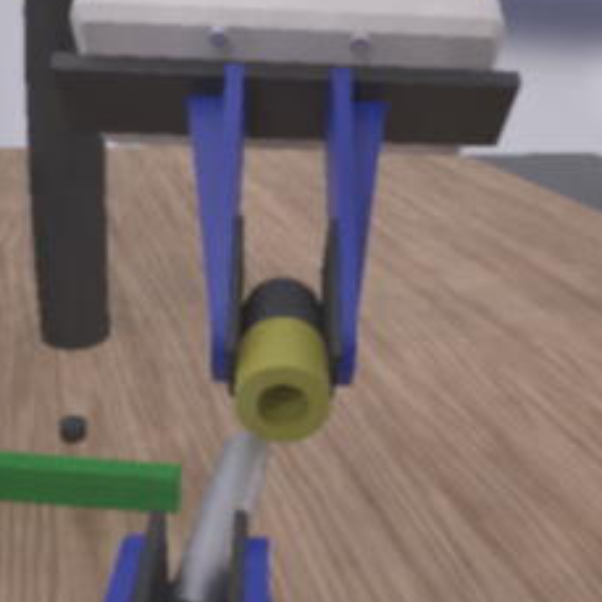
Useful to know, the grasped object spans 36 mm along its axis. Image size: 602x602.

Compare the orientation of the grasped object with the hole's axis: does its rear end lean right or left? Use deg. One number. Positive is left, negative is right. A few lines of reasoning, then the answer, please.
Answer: Tip at (247, 448)
30 mm back along its center line: (201, 588)
If it were straight, that would be at (238, 585)
The difference has a component of 37.9 px left
At about 6.73 px/mm, that's 37.9 / 6.73 = 5.6 mm
Its rear end leans asin(5.6 / 30) = 11° that way, so its tip points right
Answer: +11
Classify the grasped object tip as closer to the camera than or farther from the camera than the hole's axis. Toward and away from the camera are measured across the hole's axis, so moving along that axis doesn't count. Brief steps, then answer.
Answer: Tip at (247, 448), hole at (282, 405)
Gap along the axis ≈ 2.1 mm
Pushed straight in, it lands at (247, 441)
Its miss has a component of 36.2 px farther from the camera
Scale that way ≈ 4.21 px/mm
Offset = 36.2 / 4.21 = 8.6 mm
Answer: farther
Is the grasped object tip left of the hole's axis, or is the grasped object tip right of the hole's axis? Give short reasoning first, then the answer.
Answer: Tip at (247, 448), hole at (282, 405)
Gap along the axis ≈ 2.1 mm
Pushed straight in, it lands at (247, 441)
Its miss has a component of 33.8 px left
Scale that way ≈ 5.37 px/mm
Offset = 33.8 / 5.37 = 6.3 mm
Answer: left
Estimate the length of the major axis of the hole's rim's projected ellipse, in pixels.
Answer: 54 px
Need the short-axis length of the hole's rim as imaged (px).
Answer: 43 px
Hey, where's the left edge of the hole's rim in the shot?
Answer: (255, 405)
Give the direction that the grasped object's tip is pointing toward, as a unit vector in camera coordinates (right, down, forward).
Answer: [0.18, -0.52, 0.83]
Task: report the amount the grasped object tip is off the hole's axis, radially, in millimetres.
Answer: 10.7 mm
